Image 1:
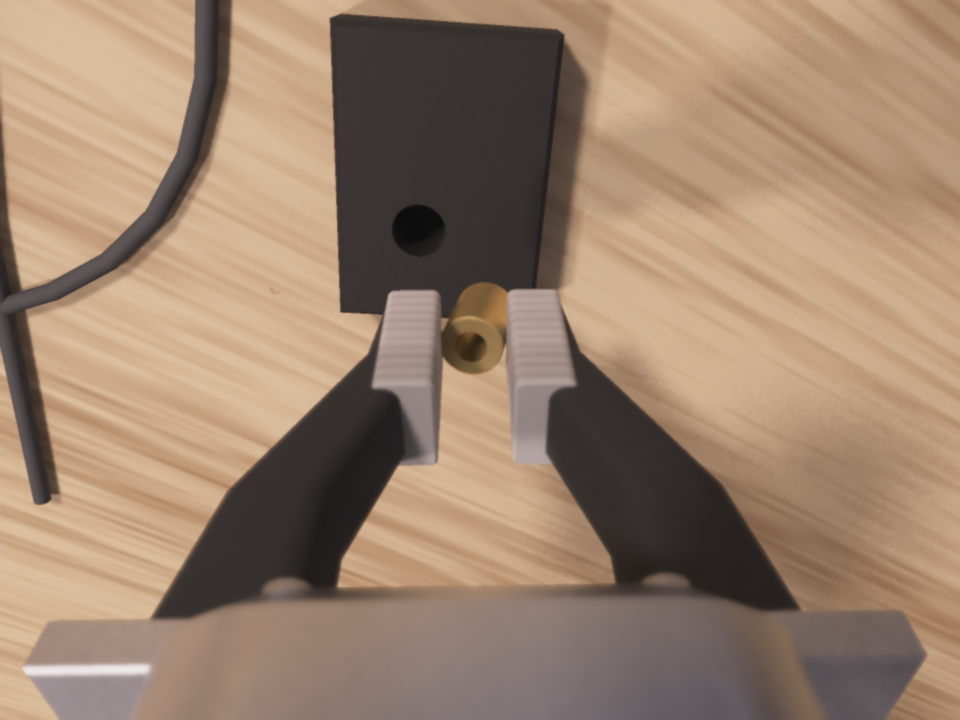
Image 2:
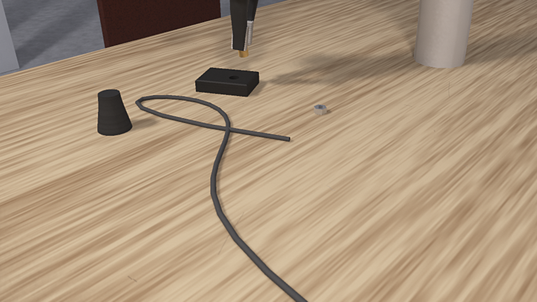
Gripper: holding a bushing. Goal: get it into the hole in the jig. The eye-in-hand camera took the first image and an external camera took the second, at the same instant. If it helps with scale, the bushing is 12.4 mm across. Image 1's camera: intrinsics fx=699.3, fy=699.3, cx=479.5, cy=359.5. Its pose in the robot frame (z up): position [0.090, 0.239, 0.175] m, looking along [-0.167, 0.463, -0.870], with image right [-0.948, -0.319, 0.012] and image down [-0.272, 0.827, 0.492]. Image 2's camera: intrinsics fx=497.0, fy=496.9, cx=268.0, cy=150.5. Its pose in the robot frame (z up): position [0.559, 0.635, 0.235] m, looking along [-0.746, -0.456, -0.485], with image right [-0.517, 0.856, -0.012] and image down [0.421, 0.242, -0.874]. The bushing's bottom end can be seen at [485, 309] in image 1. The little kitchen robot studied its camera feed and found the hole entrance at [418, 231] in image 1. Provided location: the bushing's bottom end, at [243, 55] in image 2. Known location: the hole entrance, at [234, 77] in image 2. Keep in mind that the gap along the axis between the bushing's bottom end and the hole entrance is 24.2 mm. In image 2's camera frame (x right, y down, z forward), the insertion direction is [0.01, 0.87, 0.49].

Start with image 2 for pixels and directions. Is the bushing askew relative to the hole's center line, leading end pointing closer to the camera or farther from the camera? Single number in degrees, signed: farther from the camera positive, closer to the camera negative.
9
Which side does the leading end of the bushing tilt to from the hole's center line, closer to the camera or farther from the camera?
farther
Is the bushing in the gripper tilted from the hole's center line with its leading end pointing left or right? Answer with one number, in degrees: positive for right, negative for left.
5
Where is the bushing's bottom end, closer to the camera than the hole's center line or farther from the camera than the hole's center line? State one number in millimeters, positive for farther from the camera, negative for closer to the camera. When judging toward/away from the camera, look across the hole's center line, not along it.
12.3
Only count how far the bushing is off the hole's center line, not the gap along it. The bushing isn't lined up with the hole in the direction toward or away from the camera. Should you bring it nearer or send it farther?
Nearer
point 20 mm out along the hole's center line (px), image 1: [412, 262]
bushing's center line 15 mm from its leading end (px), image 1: [473, 339]
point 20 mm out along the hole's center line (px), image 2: [233, 62]
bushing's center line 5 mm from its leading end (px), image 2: [243, 51]
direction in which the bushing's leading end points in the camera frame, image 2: [0.09, 0.78, 0.62]
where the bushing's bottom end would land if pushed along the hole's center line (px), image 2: [244, 73]
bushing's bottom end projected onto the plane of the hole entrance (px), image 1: [483, 267]
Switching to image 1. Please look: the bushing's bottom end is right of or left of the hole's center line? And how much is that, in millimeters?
right, 16.1 mm
